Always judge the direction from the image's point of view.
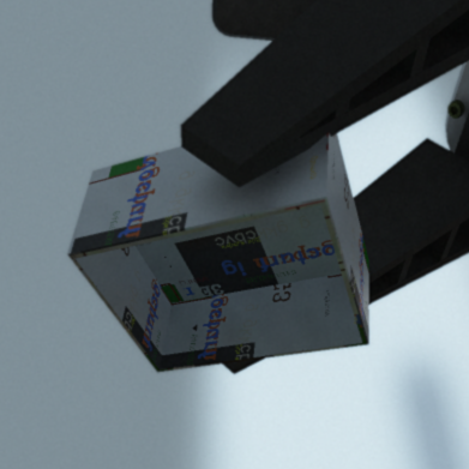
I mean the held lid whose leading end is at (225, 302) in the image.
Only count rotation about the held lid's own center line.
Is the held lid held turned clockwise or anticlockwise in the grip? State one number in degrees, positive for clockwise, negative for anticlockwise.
-20

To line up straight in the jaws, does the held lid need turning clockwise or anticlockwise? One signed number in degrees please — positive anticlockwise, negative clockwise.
-20
